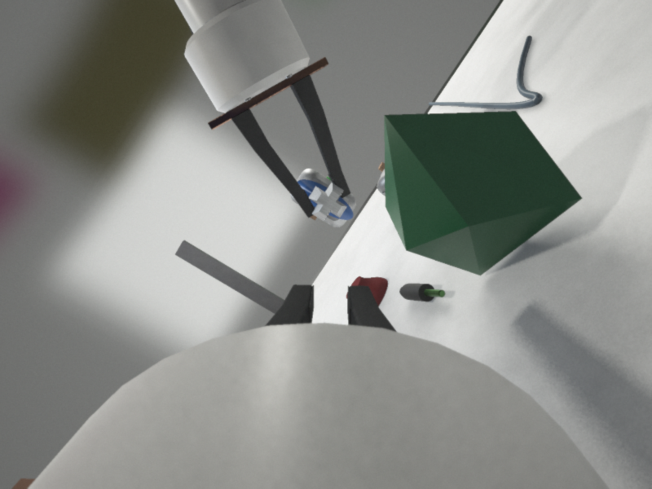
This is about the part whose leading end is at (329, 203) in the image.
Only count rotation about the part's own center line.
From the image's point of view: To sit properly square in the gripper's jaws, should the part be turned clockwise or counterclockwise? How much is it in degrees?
clockwise, 28 degrees

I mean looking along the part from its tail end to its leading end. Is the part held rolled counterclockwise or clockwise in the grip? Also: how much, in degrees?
clockwise, 28 degrees

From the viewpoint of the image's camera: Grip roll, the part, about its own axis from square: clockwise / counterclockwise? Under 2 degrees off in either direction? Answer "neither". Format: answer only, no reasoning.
counterclockwise

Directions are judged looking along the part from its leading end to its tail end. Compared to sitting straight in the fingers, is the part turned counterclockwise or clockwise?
counterclockwise
